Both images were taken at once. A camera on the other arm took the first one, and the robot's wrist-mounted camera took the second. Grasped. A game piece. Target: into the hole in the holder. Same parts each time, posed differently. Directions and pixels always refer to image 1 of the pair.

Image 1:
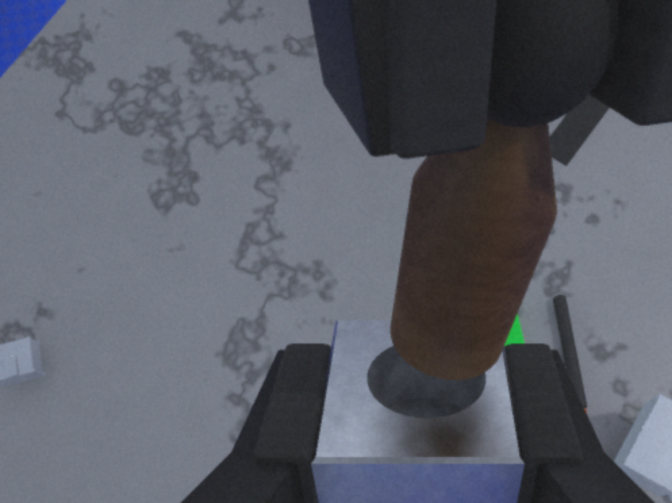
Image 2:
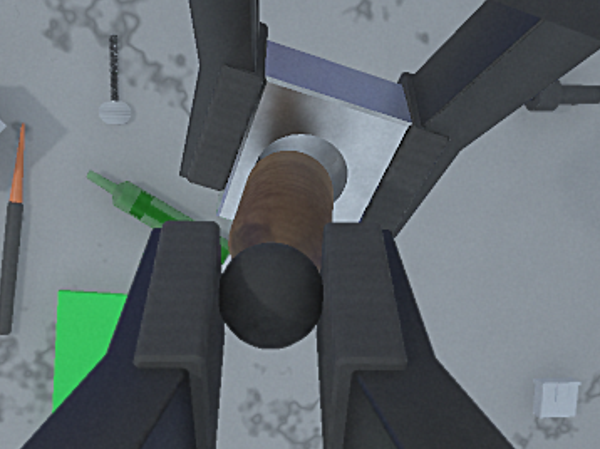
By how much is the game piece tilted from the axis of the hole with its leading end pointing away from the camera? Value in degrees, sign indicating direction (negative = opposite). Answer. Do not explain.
11
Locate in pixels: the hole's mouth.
(426, 375)

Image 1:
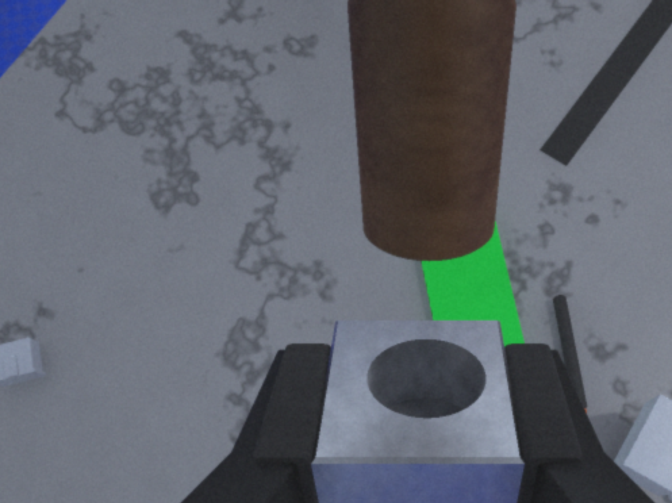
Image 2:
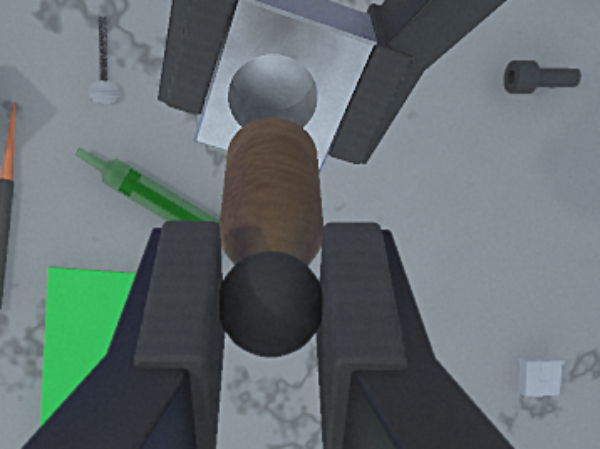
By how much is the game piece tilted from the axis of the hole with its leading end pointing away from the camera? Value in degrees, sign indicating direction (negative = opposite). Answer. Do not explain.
0
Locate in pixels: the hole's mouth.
(426, 375)

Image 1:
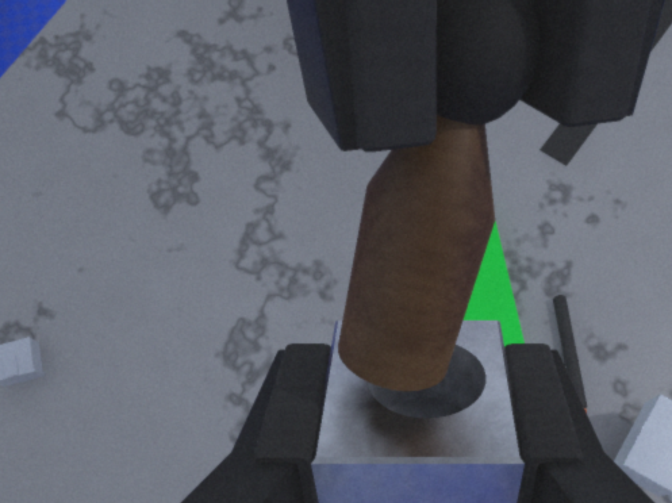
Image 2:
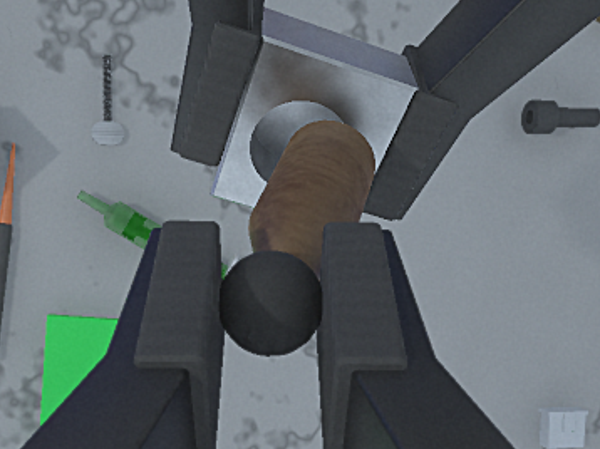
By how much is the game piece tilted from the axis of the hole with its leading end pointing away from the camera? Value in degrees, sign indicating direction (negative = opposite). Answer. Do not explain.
-7
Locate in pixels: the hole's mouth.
(426, 375)

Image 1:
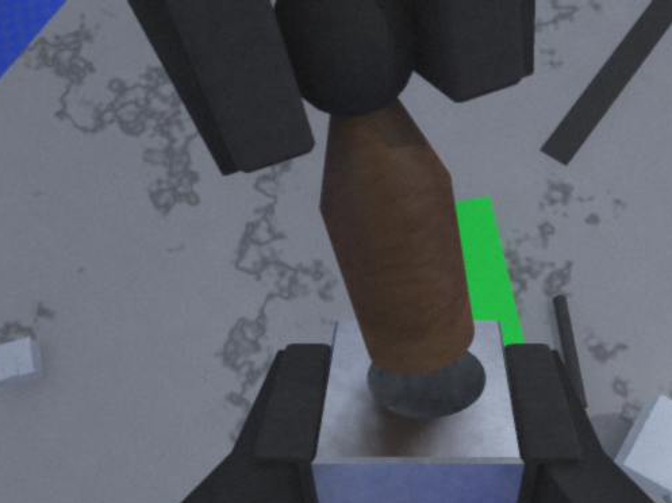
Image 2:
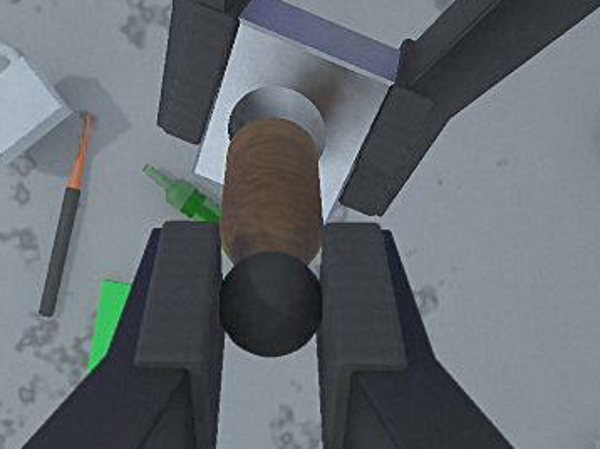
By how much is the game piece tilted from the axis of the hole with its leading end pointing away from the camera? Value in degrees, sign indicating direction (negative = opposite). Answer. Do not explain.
2
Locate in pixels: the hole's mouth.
(426, 375)

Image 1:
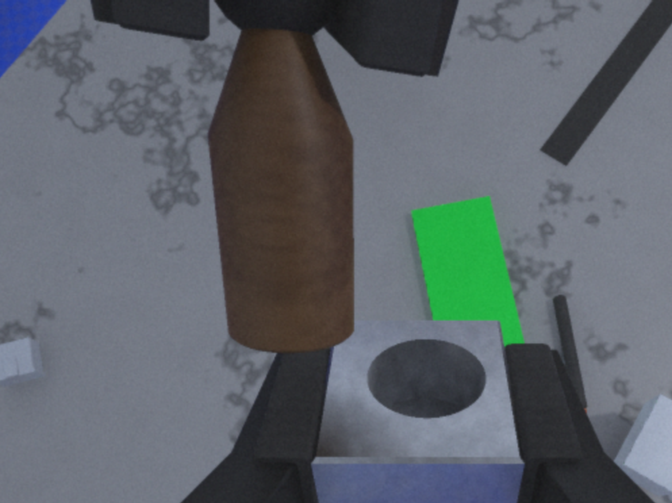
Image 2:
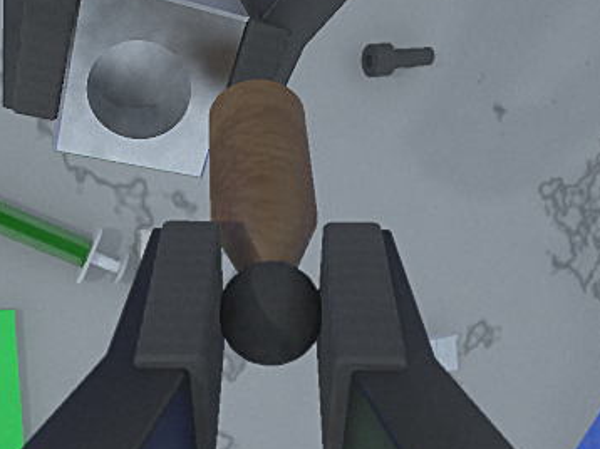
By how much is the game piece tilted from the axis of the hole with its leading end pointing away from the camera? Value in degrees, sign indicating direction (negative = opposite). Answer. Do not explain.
-17
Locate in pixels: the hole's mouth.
(426, 375)
